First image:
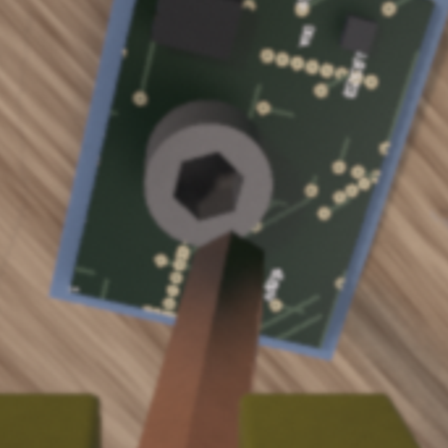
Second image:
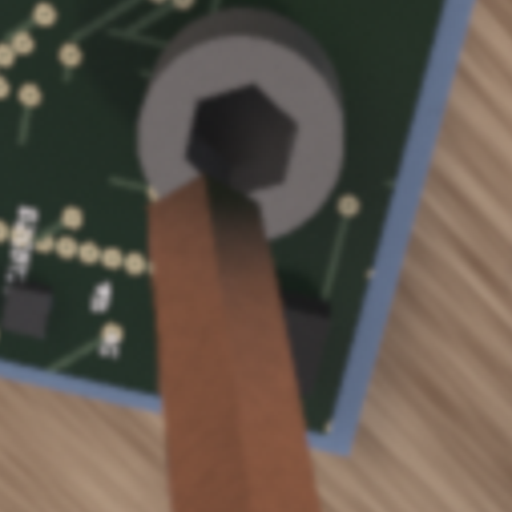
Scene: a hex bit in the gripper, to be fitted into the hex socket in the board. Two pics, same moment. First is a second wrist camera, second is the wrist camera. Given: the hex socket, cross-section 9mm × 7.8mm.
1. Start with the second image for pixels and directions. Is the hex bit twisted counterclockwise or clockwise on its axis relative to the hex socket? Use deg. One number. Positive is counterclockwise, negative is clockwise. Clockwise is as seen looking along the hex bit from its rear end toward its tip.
+13.8
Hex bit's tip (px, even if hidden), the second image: (204,231)
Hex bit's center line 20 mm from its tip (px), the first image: (219,327)
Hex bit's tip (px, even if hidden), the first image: (230,267)
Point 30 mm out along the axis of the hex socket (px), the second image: (228,264)

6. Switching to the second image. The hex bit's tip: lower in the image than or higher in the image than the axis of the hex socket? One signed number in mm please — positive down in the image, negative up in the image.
-0.5
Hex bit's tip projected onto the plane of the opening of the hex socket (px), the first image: (222,190)
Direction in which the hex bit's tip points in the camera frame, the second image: [-0.09, -0.57, 0.82]

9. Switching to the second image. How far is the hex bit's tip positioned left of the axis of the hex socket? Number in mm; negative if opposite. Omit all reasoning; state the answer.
+1.7

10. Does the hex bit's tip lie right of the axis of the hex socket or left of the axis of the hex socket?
Left

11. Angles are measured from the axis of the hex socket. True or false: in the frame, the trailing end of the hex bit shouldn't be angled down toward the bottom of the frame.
True

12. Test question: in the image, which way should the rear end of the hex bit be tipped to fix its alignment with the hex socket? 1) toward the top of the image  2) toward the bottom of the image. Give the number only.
1
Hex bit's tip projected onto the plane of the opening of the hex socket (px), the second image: (218,135)
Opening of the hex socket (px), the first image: (208,186)
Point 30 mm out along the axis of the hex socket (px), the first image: (215,282)
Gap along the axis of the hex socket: 24.6 mm
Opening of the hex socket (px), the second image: (241,142)
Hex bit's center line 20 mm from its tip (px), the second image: (223,373)
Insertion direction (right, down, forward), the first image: [0.00, -0.46, 0.89]

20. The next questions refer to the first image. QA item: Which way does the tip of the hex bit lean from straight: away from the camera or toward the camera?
The tip leans 6.8° away from the camera.

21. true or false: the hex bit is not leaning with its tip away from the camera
false
